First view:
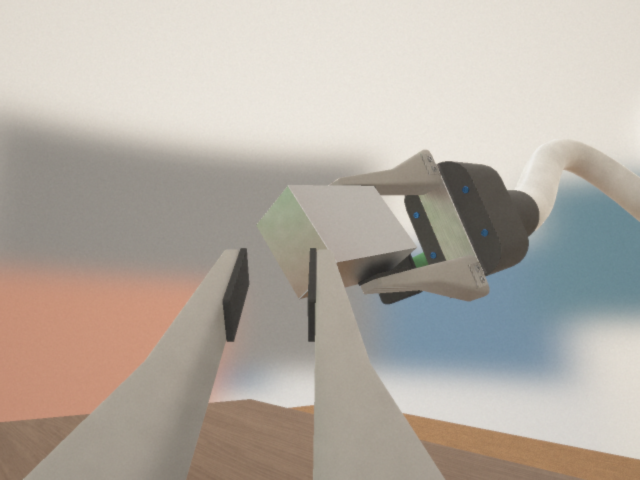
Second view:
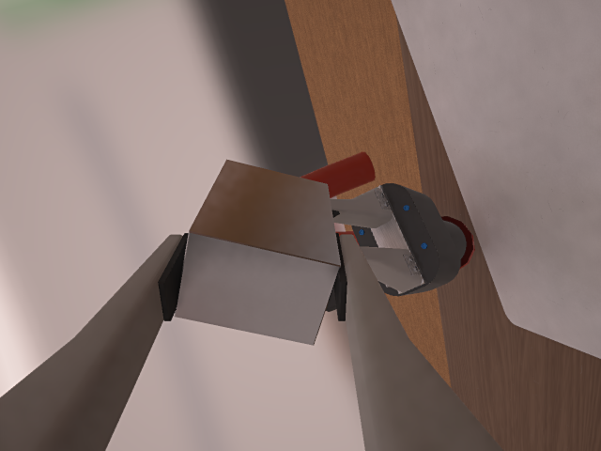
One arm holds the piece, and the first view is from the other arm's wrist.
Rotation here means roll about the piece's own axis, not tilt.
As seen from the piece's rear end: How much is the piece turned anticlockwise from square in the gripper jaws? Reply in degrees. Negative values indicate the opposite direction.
-14
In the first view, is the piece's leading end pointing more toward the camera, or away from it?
toward
